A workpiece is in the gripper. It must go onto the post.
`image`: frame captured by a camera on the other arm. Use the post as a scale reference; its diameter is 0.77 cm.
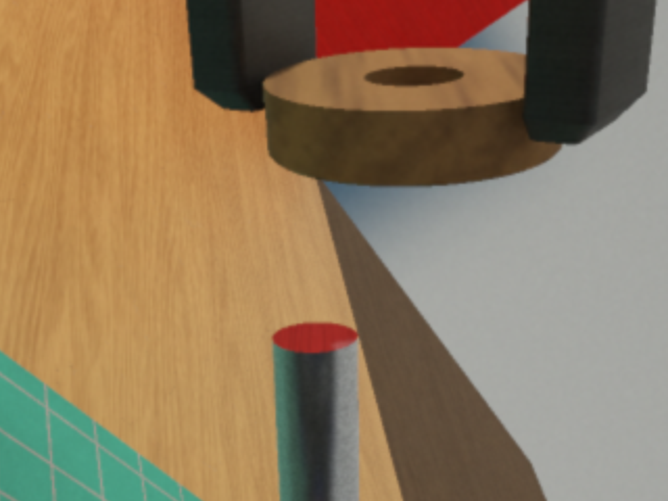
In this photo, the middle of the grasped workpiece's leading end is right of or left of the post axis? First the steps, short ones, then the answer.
Leading end at (413, 145), post at (314, 336)
Gap along the axis ≈ 15.3 mm
Pushed straight on, it lands at (411, 312)
Its miss has a component of 96.4 px right
Scale that way ≈ 11.01 px/mm
Offset = 96.4 / 11.01 = 8.8 mm
Final answer: right
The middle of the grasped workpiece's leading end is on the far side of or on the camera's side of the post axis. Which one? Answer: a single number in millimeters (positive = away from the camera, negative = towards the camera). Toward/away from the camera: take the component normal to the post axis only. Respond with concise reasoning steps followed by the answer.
Leading end at (413, 145), post at (314, 336)
Gap along the axis ≈ 15.3 mm
Pushed straight on, it lands at (411, 312)
Its miss has a component of 22.3 px away from the camera
Scale that way ≈ 3.78 px/mm
Offset = 22.3 / 3.78 = 5.9 mm
Final answer: 5.9
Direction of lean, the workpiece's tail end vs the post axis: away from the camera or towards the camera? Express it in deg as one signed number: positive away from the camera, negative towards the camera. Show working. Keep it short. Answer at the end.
If it were straight, the workpiece would be seen about 79° from end-on
It's seen about 76° from end-on
Its tail end leans 79 - 76 = 3° towards the camera, so its leading end points away from the camera
Final answer: -3
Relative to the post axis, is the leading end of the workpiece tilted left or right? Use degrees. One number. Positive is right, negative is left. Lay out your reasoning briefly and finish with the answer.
Leading end at (413, 145)
10 mm back along its center line: (413, 23)
If it were straight, that would be at (414, 22)
The difference has a component of 1.2 px left
At about 12.17 px/mm, that's 1.2 / 12.17 = 0.1 mm
Its tail end leans asin(0.1 / 10) = 1° that way, so its leading end points right
Final answer: 1
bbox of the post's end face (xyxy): [272, 322, 357, 352]
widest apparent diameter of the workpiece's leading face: 294 px
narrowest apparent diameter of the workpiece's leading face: 76 px
